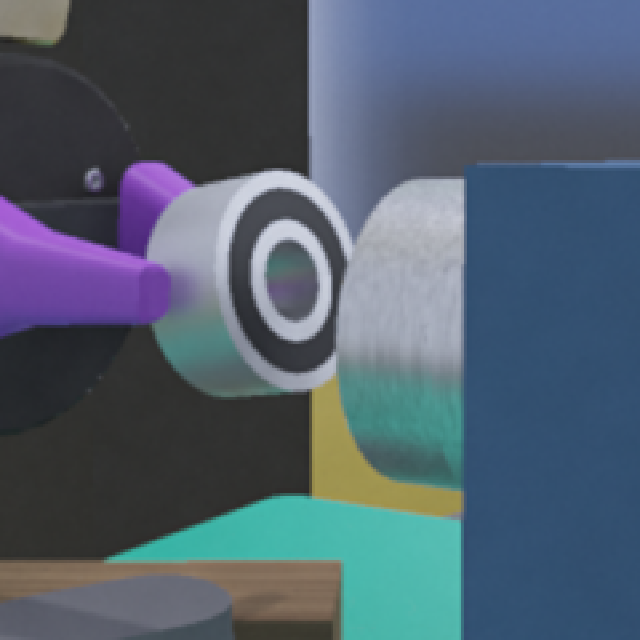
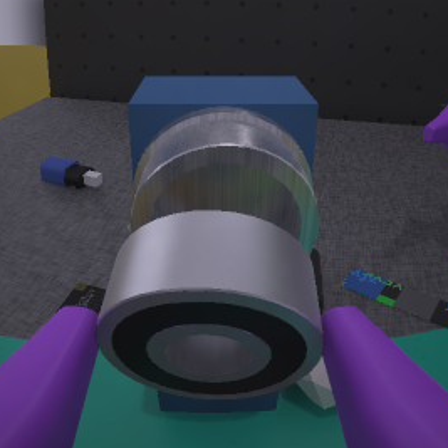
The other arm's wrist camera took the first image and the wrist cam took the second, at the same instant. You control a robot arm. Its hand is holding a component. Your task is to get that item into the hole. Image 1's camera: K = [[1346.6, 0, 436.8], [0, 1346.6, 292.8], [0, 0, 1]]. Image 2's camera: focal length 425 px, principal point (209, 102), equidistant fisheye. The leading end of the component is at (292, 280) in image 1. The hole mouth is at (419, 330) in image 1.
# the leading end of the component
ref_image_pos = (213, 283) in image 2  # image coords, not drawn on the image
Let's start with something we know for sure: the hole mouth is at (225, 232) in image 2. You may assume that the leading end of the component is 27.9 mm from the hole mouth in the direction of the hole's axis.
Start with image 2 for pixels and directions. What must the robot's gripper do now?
Tilt the component's rear end 3.9° right and 9.9° closer to the camera, pivoting on its leading end. Move the component 3.0 mm right and 6.7 mm farther from the camera. Then guide it straight in.
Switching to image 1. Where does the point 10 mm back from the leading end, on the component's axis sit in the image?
(250, 286)
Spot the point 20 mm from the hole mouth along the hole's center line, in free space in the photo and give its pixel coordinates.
(319, 322)
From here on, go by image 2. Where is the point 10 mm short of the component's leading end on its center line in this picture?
(210, 325)
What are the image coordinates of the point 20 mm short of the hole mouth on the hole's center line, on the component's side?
(228, 282)
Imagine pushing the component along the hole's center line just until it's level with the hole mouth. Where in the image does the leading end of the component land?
(212, 211)
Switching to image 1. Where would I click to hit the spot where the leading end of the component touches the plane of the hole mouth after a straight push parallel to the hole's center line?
(429, 289)
